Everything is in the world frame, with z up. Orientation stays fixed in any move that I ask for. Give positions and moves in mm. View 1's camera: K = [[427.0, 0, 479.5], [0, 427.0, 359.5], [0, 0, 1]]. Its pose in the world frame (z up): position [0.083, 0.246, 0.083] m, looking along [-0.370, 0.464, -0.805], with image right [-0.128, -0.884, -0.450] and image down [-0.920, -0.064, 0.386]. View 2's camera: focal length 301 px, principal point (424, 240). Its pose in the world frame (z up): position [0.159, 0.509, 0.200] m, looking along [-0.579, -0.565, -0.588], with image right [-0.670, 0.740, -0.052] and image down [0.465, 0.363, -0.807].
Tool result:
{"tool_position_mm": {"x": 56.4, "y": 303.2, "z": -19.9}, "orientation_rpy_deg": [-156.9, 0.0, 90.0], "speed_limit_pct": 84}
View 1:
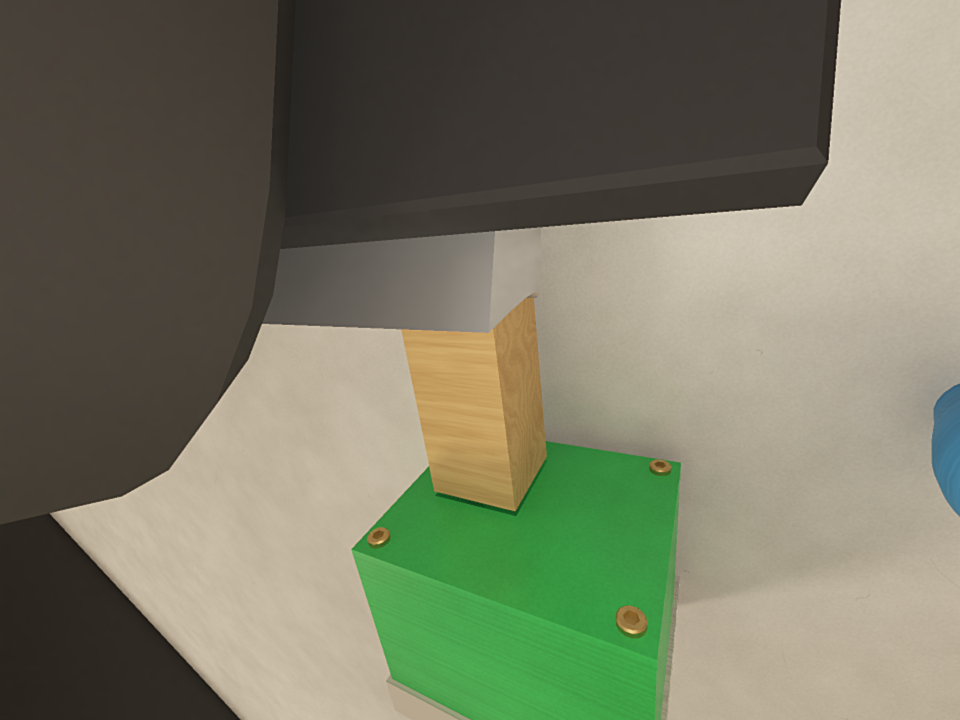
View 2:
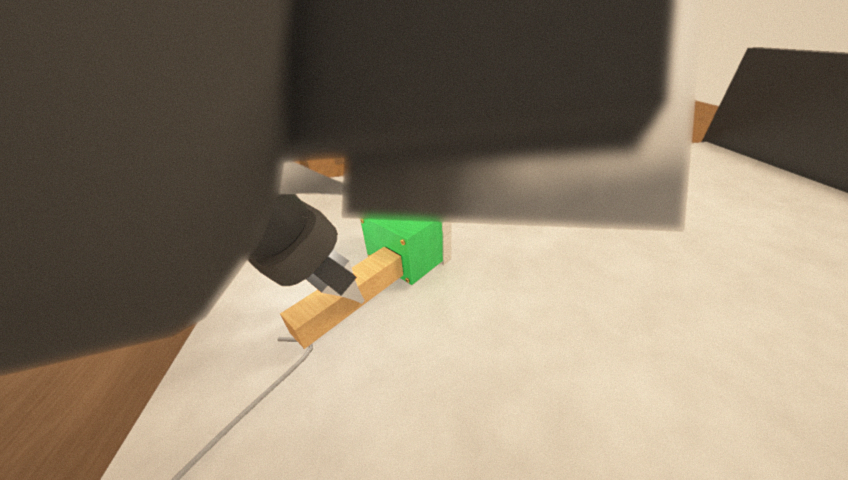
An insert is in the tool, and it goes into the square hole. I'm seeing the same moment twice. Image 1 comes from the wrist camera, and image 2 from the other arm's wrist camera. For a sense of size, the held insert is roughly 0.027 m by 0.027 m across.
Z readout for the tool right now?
-19.9

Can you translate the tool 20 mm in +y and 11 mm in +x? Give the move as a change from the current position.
{"x": 11.0, "y": 20.0, "z": 0.0}
